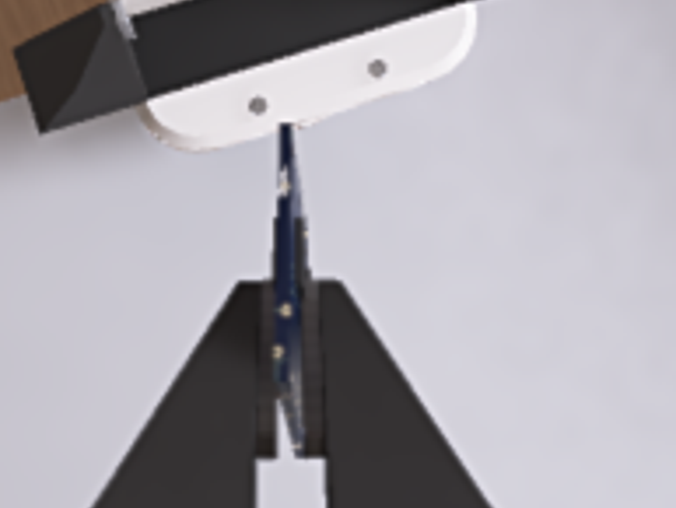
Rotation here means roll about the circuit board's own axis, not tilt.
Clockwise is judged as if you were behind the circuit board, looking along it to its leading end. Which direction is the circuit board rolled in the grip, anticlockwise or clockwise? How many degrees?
4° anticlockwise
